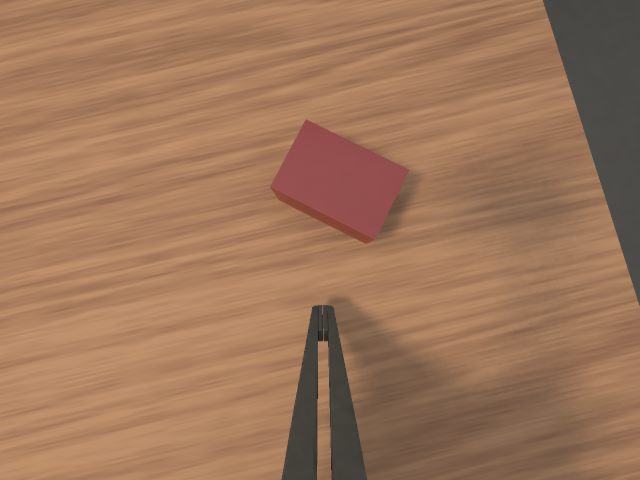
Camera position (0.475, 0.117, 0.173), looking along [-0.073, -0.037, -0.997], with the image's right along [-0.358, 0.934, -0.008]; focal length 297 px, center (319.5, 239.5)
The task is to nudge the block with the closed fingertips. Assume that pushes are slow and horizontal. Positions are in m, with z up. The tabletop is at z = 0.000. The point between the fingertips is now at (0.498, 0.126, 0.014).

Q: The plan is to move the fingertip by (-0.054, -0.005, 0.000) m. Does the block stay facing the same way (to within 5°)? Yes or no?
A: No

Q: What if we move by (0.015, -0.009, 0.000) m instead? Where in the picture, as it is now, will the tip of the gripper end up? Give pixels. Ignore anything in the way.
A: (297, 330)

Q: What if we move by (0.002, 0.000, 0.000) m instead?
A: (322, 313)
